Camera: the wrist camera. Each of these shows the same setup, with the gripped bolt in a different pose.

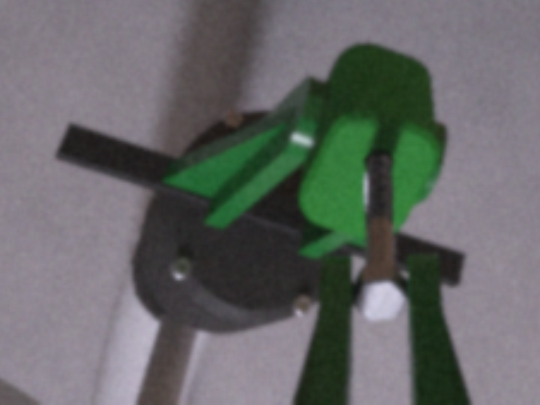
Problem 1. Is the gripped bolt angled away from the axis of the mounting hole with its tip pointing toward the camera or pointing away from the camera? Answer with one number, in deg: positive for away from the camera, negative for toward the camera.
0
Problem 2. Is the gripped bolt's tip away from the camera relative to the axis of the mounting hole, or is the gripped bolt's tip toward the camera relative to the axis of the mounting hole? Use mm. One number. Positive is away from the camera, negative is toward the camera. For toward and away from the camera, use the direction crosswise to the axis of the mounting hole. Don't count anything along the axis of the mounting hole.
0
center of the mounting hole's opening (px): (379, 161)
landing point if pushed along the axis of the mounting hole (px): (379, 161)

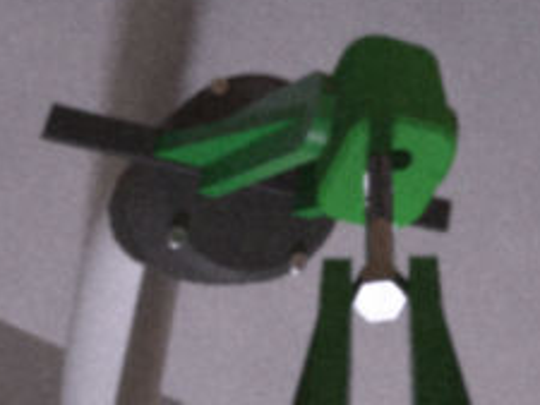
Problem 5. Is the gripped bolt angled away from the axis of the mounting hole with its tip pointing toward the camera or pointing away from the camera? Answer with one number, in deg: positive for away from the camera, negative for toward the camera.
7
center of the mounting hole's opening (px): (398, 160)
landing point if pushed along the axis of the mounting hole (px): (378, 162)

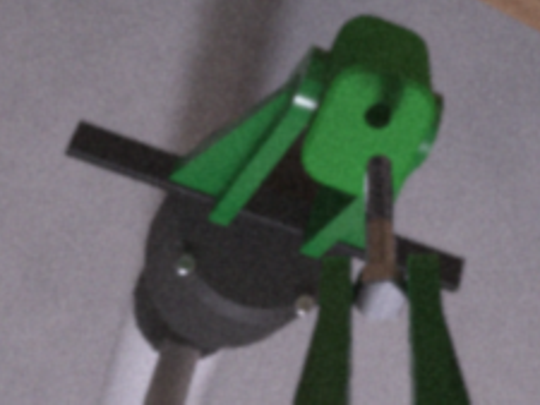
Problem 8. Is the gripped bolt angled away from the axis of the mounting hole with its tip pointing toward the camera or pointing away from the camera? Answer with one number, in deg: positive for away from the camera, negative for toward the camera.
-5
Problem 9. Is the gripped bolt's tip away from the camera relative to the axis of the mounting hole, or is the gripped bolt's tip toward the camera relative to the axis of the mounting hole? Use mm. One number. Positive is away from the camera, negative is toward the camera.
3
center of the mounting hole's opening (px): (378, 116)
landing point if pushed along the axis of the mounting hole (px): (379, 131)

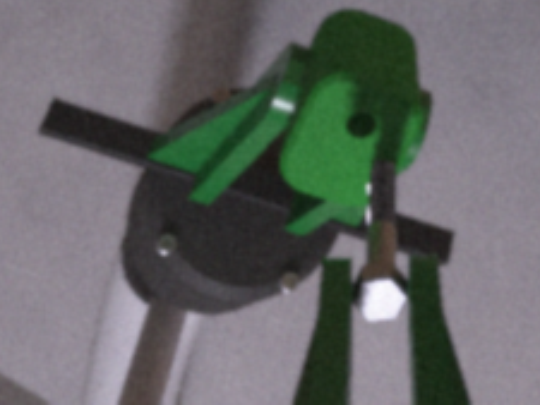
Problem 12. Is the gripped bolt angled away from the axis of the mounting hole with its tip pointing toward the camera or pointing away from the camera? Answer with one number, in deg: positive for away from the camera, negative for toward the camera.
3
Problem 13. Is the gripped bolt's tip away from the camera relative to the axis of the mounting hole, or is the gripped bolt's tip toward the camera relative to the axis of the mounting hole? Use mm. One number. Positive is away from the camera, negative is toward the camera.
9
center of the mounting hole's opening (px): (361, 125)
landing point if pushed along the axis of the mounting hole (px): (383, 168)
